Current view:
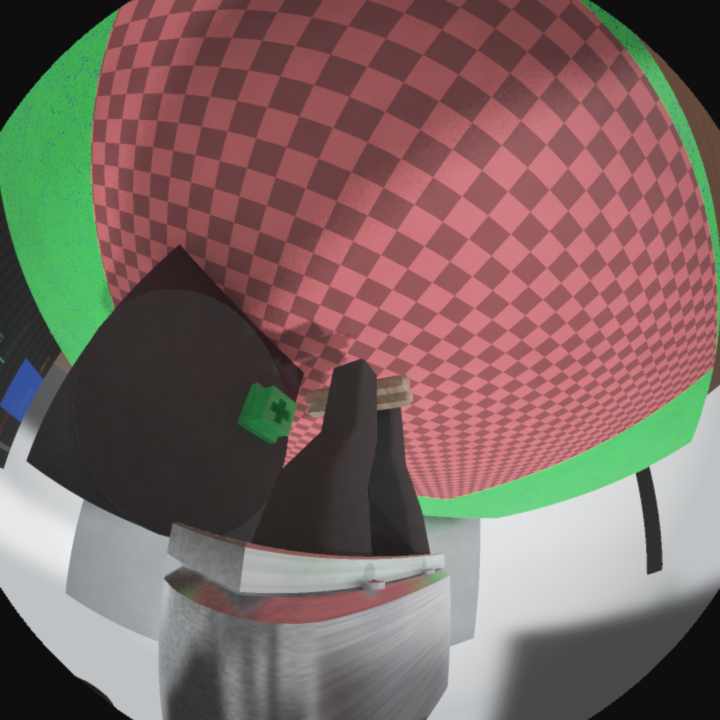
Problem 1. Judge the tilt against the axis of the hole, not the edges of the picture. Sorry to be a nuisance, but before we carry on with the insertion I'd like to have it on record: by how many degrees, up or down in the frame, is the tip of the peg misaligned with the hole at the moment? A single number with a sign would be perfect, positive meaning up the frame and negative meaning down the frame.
+2°
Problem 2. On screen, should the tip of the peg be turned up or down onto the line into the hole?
down
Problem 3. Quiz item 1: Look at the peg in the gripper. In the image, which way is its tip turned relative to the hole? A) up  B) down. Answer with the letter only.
A
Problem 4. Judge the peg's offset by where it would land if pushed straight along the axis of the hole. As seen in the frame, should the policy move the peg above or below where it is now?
Below
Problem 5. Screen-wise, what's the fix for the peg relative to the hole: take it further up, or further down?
Take it further down on the screen.
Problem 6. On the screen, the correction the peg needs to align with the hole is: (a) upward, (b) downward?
(b) downward
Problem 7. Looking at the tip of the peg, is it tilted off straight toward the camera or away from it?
Toward
